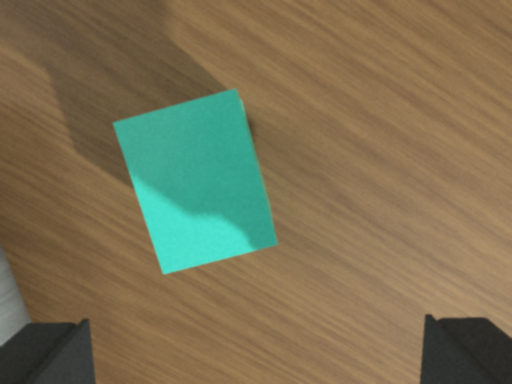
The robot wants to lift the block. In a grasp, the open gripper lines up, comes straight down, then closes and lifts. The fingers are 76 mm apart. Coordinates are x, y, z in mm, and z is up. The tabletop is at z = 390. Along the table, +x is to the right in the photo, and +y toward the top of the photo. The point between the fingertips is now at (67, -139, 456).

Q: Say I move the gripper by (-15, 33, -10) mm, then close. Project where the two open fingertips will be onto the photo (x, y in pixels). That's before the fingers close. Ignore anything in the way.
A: (39, 208) and (351, 204)

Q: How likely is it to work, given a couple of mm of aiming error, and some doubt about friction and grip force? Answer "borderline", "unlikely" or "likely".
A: unlikely
